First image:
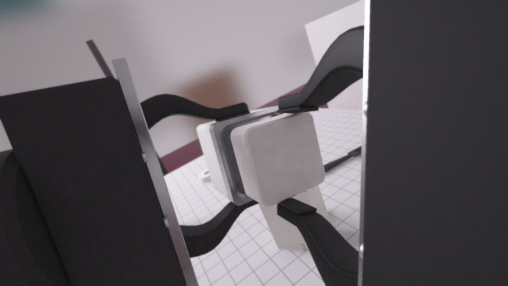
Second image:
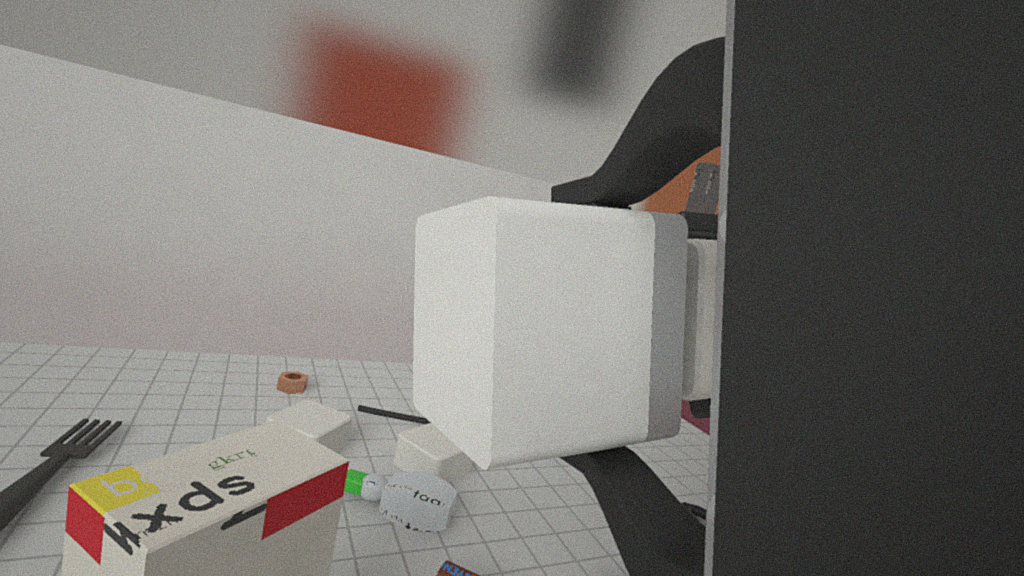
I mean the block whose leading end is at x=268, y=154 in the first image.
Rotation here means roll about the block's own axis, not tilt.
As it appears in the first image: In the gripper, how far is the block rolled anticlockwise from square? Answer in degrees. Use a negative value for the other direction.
+16
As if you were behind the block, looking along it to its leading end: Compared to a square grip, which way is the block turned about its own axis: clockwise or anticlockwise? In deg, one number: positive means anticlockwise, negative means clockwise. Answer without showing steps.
+16
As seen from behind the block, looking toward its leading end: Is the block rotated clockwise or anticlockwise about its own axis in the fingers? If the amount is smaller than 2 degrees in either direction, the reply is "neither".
Anticlockwise
